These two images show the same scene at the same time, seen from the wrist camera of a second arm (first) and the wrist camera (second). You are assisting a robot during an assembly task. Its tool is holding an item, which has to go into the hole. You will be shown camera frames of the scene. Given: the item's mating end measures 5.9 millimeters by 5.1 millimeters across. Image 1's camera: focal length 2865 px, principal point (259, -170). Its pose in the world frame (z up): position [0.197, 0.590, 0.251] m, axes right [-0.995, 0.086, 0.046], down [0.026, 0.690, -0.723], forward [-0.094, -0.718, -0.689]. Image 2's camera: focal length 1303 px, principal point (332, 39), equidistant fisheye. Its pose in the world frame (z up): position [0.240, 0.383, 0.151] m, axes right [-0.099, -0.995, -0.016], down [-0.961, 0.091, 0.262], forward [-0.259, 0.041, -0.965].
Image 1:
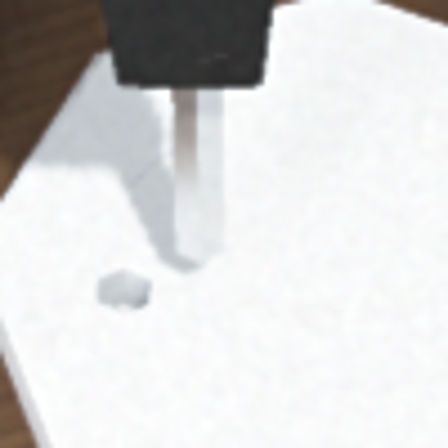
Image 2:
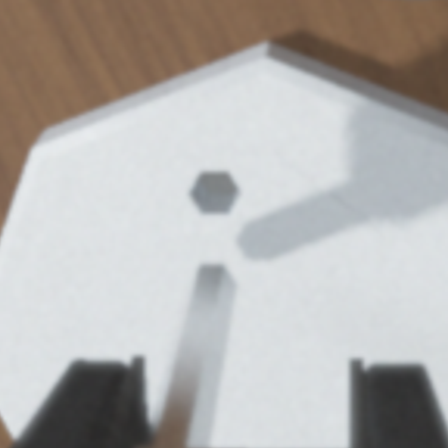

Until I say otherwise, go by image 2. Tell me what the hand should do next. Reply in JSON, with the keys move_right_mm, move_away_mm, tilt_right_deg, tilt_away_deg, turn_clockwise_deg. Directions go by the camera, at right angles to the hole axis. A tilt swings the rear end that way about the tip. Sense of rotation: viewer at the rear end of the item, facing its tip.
{"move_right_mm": -2.1, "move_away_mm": -7.6, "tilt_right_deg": 0, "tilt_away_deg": 3, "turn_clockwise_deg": 0}
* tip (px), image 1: (201, 243)
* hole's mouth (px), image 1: (124, 288)
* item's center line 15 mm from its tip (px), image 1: (199, 147)
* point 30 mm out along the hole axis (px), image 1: (128, 100)
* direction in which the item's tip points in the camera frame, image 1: [0.00, 0.74, 0.68]
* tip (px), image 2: (212, 282)
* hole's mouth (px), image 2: (215, 194)
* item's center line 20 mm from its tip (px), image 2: (195, 359)
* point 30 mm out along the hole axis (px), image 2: (185, 308)
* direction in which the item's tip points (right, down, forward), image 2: [0.00, -0.21, 0.98]
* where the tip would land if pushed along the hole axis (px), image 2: (219, 254)
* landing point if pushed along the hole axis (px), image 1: (199, 290)
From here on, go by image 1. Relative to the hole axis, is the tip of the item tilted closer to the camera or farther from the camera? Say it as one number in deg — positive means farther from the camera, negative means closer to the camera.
-1
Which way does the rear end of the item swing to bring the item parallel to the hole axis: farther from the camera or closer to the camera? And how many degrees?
1° closer
